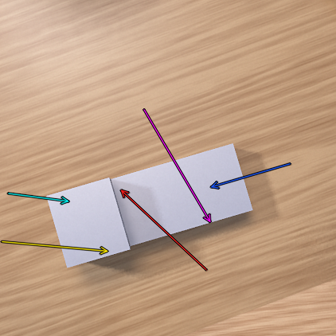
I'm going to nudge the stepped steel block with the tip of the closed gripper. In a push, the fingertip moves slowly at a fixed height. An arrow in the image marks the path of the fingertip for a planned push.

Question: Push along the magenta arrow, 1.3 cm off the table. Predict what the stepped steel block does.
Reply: It slides, and turns clockwise by about 40° (seen from above).
